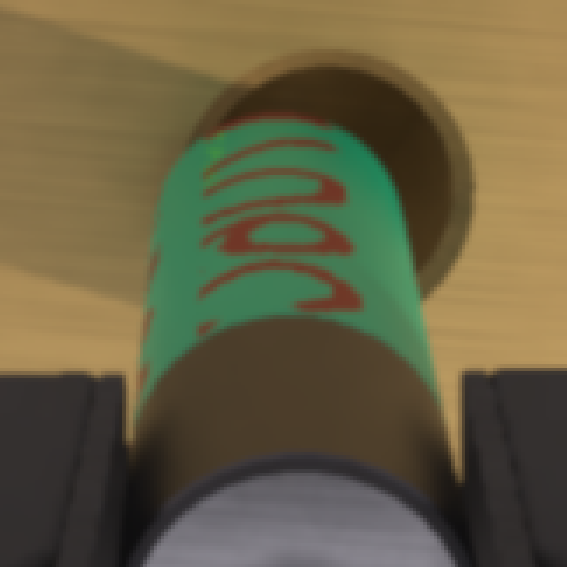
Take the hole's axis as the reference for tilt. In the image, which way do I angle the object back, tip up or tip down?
Tip down

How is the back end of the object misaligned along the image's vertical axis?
Tilted down

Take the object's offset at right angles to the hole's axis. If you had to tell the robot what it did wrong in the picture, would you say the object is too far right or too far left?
I'd say it's too far left.

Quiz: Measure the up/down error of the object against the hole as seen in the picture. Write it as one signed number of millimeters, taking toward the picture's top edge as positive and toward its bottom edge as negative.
-2 mm

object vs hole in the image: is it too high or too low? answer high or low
low

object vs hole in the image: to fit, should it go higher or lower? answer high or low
high
